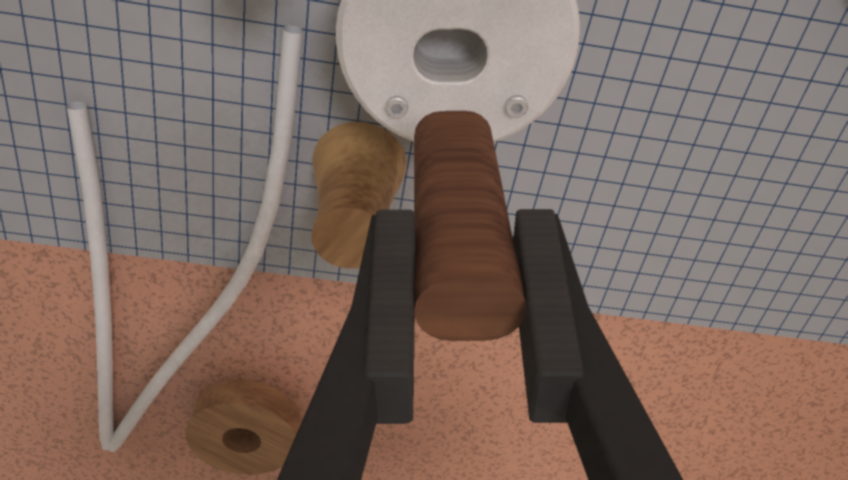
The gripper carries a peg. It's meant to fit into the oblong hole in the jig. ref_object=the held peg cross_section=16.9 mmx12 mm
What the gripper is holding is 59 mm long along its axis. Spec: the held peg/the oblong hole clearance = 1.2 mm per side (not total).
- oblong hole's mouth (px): (450, 57)
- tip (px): (452, 136)
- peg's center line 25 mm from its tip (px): (458, 195)
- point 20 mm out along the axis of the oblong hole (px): (452, 90)
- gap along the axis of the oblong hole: 3.9 cm
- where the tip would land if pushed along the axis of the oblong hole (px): (448, 64)

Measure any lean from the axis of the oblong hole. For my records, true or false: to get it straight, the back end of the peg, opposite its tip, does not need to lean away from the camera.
False

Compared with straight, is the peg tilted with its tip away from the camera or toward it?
It's tilted with its tip away from the camera.

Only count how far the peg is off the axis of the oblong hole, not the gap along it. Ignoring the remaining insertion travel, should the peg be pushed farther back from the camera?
No.

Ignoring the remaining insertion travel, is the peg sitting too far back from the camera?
Yes.

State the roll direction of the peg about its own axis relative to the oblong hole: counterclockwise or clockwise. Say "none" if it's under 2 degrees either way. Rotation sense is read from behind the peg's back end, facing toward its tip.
none

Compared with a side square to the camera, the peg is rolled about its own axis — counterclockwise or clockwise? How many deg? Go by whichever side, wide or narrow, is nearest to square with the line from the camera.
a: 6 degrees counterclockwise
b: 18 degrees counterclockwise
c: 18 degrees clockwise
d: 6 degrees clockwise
d

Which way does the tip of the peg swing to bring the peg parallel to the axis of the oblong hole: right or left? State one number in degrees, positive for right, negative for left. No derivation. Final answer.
1

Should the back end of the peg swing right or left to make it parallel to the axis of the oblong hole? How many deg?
1 degree left
